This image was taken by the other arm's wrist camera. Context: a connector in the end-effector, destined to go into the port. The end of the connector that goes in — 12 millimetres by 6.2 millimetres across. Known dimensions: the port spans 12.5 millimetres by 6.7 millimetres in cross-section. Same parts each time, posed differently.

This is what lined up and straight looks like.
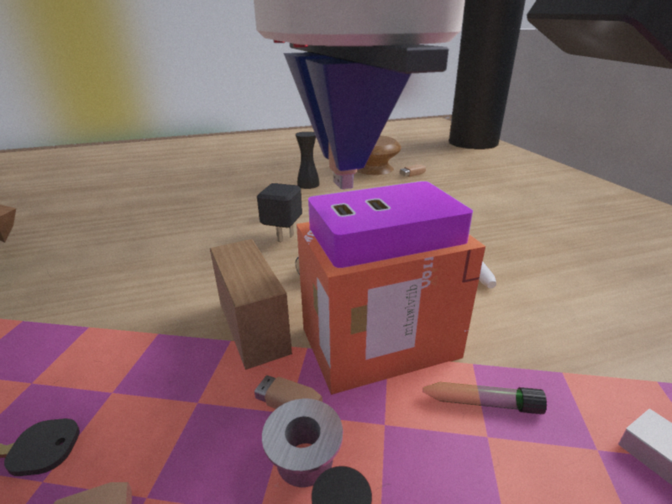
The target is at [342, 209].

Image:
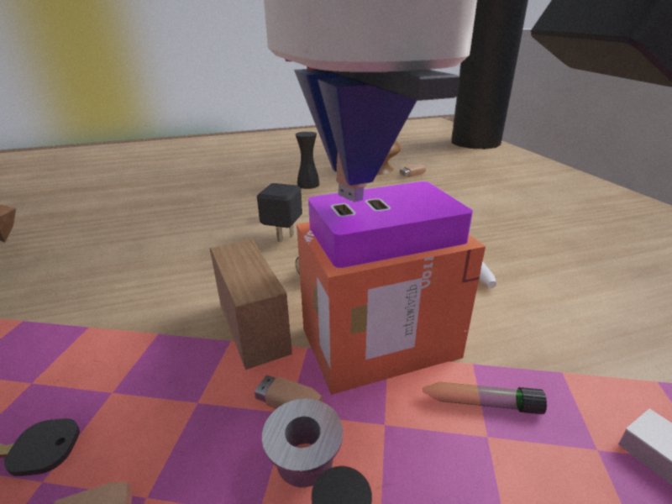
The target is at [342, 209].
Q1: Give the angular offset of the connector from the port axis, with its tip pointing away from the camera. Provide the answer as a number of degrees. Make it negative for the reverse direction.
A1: -2

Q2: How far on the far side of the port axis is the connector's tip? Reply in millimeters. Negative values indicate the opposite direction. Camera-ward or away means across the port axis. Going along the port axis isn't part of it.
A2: 1.2

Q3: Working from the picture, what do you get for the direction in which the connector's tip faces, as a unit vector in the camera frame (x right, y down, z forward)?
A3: [-0.06, 0.88, 0.48]

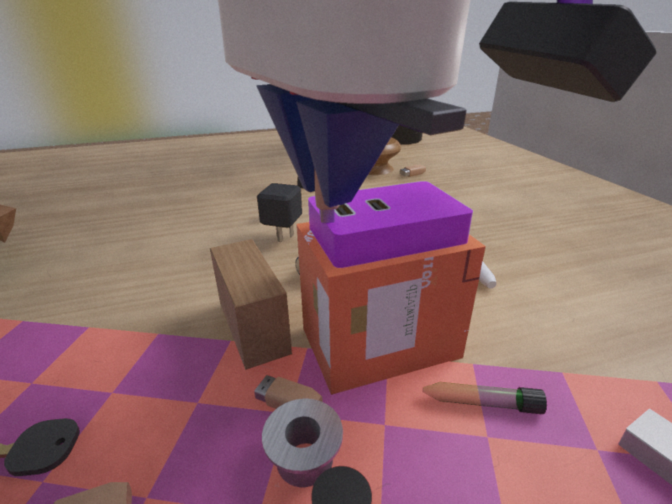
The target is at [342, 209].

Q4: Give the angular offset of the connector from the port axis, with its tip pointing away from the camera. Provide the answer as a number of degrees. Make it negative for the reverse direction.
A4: 2

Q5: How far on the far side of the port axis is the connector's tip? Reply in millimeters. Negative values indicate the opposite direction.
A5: -8.6

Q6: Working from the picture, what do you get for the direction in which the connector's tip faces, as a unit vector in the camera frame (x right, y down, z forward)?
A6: [-0.01, 0.85, 0.52]

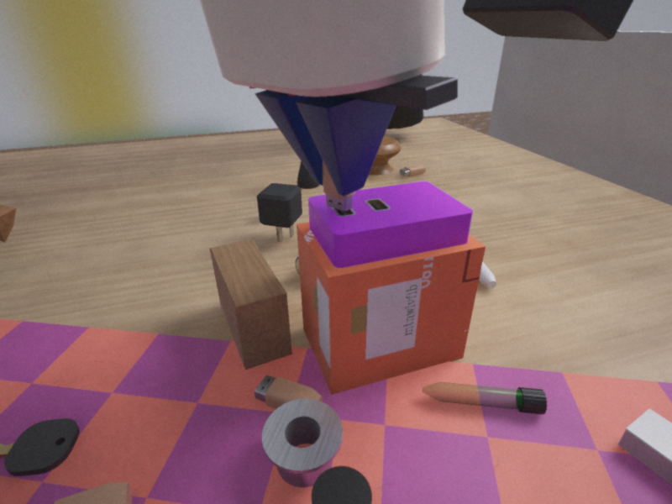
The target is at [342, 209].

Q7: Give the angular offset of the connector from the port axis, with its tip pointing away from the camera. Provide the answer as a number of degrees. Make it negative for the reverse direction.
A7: 0

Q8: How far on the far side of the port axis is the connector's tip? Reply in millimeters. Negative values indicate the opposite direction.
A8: 0.1

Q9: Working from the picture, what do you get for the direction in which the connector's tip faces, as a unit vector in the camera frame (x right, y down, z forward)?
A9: [0.01, 0.87, 0.50]

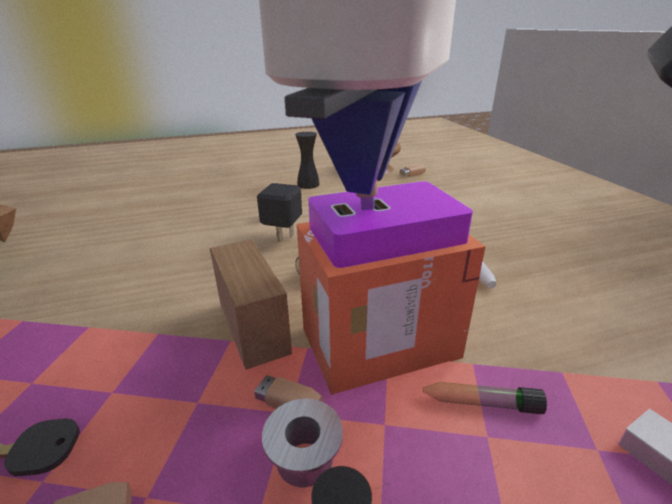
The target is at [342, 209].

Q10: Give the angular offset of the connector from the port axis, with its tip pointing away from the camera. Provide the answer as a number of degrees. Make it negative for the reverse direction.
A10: 3

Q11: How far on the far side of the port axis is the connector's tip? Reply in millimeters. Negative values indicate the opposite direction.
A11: 5.1

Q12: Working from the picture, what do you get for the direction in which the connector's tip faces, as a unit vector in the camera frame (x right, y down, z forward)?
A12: [0.12, 0.84, 0.53]

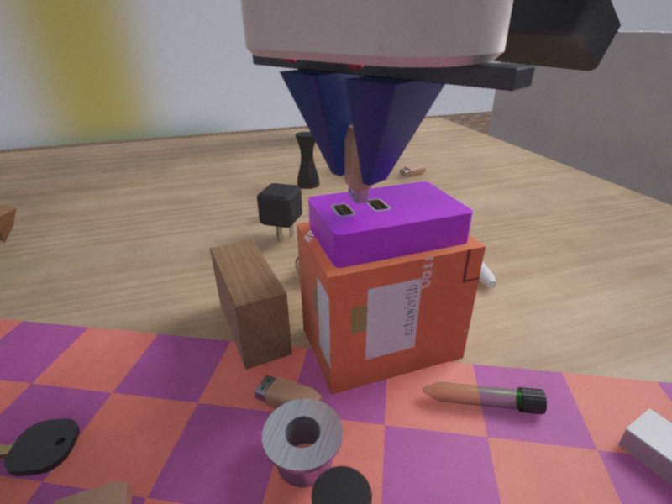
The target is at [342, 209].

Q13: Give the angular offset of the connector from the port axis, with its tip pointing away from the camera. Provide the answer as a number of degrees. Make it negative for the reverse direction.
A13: 0

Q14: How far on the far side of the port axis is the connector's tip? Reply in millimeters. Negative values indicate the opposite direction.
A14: -2.6

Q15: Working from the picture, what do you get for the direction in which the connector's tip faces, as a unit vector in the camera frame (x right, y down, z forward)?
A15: [0.01, 0.86, 0.50]

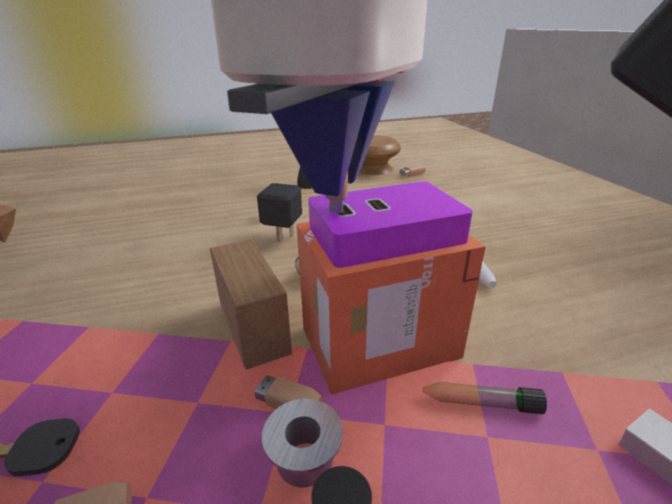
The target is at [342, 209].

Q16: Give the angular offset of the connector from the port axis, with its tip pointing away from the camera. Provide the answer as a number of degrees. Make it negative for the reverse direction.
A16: -1

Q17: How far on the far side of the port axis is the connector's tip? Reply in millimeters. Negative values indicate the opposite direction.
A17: -1.2

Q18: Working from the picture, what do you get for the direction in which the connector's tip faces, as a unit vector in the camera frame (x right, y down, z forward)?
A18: [0.01, 0.88, 0.48]

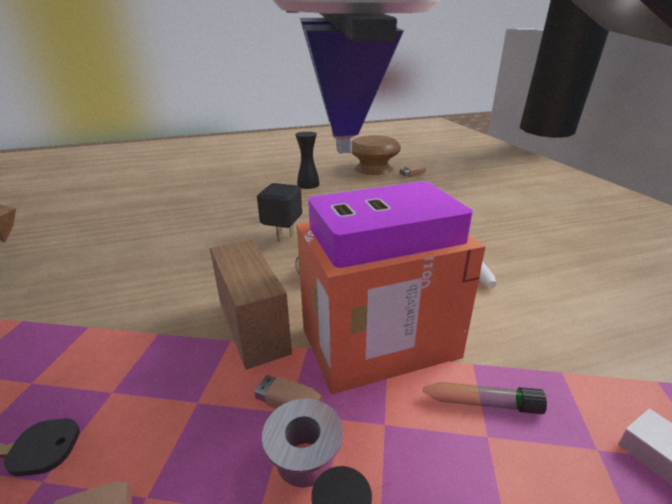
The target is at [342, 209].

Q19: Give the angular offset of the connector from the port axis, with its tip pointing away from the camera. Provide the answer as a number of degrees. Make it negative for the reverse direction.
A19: -8

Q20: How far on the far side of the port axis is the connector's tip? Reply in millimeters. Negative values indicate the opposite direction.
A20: 13.7

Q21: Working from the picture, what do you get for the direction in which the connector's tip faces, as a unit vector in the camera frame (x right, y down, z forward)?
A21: [0.05, 0.93, 0.37]
